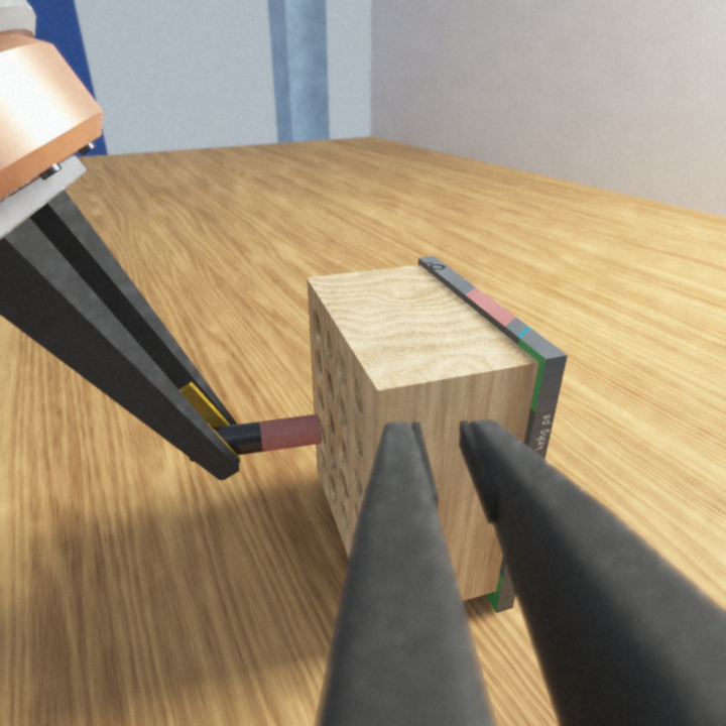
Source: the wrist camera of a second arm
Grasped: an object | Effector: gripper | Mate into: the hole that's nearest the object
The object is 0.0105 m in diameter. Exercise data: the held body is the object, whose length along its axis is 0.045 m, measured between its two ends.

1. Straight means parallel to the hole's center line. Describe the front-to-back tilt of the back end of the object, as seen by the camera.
Leaning away from the camera
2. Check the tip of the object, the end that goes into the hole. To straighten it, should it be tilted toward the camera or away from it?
Away from it
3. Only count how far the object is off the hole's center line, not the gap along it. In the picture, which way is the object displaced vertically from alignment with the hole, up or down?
Down
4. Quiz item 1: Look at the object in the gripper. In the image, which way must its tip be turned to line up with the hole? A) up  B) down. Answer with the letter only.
A
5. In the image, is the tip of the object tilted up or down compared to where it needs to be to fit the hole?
down
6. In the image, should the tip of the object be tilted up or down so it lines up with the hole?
up
